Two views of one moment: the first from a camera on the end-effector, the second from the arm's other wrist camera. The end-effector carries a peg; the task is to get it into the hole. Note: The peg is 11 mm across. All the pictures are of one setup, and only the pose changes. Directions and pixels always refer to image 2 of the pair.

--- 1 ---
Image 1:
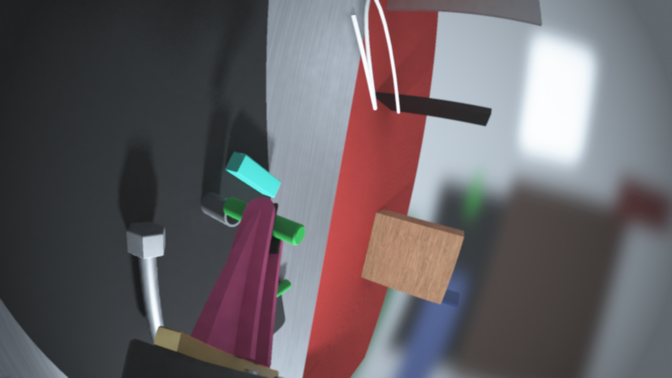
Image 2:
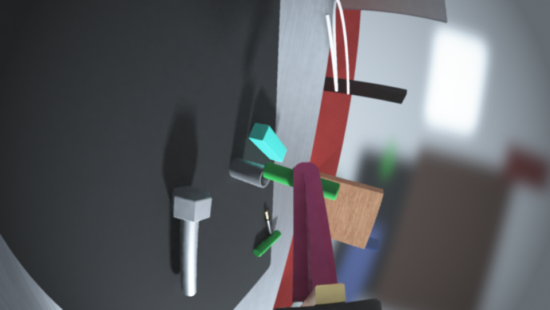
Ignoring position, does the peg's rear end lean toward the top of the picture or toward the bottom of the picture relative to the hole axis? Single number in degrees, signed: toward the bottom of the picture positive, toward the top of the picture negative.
1
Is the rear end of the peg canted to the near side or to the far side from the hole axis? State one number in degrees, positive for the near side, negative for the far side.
-7
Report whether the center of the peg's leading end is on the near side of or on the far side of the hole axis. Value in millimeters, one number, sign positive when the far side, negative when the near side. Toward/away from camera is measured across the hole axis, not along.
-9.3
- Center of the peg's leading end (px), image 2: (265, 169)
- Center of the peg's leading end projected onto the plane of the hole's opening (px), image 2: (261, 168)

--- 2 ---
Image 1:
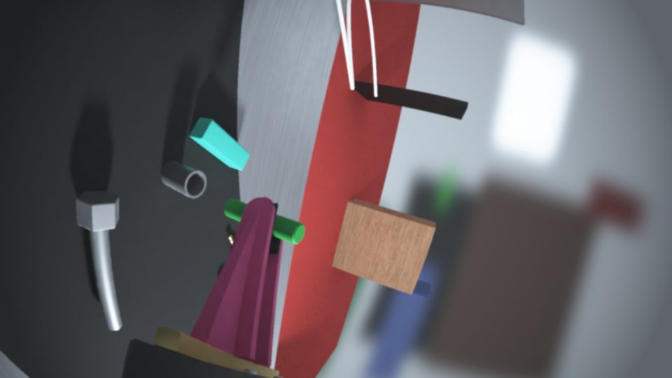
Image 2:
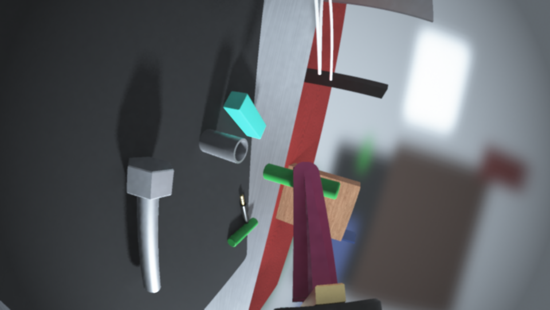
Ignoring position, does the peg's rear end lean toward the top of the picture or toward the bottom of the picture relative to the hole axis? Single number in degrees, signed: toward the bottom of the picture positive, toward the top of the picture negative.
-2
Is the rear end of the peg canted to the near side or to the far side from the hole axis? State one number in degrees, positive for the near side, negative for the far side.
2
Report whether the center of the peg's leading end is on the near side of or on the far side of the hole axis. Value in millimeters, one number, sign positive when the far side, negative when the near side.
21.2
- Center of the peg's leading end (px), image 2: (266, 170)
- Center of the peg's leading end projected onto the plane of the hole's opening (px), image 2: (251, 166)

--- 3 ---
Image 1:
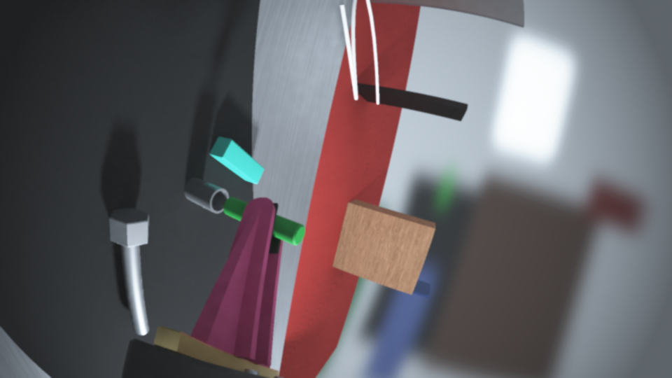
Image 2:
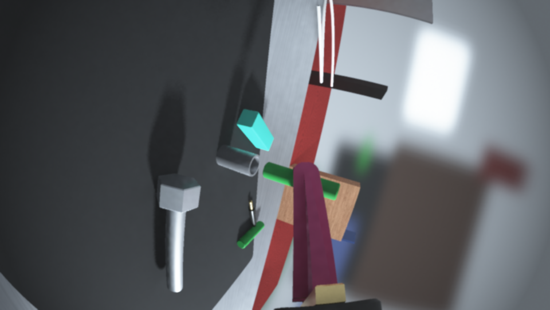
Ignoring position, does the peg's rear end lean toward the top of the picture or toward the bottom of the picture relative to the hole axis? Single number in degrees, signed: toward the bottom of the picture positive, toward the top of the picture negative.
0
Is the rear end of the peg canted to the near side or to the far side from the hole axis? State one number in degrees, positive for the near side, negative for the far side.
0
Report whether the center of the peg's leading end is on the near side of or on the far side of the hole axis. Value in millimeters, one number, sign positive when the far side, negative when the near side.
0.0
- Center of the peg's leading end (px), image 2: (265, 169)
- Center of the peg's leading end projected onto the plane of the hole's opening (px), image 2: (254, 165)
